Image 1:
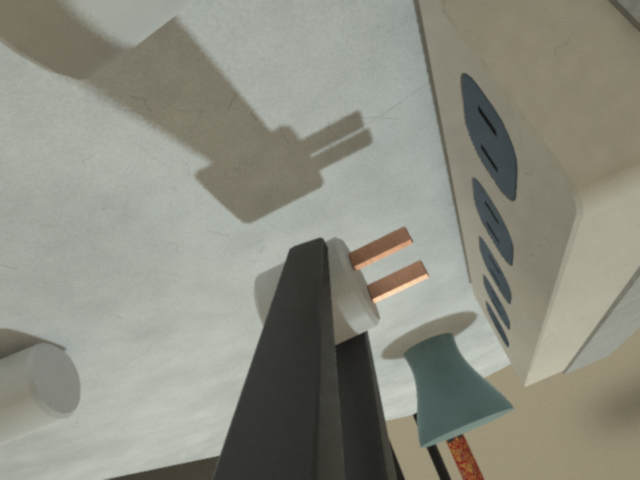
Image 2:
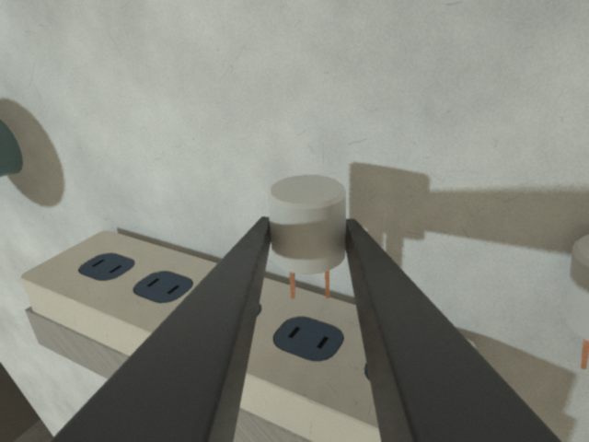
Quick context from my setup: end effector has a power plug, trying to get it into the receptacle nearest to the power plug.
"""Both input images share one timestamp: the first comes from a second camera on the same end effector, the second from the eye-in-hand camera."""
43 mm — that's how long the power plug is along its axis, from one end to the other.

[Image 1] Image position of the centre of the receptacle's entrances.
(492, 222)

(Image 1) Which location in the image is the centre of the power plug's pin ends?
(417, 251)

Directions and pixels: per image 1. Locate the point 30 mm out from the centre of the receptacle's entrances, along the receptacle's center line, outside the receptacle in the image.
(387, 272)

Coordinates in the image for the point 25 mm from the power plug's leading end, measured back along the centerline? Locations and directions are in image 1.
(333, 292)

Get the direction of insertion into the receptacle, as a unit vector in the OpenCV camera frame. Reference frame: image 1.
[0.89, -0.44, -0.13]

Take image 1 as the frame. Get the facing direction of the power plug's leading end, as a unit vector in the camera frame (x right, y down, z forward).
[0.89, -0.44, -0.13]

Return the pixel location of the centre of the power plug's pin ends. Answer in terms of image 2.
(310, 294)

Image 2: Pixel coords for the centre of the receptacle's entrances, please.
(308, 337)

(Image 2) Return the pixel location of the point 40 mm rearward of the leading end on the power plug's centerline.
(306, 196)

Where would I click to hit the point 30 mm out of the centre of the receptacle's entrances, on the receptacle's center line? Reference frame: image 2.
(305, 273)

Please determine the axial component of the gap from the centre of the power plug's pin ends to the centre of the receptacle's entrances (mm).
20.4 mm

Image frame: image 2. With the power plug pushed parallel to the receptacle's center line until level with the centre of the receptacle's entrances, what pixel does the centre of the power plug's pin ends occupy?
(312, 335)

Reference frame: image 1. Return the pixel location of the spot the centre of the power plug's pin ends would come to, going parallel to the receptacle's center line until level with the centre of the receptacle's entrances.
(489, 217)

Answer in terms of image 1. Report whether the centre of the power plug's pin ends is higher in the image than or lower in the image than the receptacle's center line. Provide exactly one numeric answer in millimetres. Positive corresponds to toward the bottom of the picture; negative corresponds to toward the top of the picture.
-1.6

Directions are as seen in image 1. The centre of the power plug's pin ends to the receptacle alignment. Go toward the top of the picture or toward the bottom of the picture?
down

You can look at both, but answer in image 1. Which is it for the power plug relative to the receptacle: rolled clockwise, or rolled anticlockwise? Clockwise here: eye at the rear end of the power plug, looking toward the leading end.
anticlockwise

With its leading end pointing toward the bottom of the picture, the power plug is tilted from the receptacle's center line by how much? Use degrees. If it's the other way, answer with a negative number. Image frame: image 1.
0
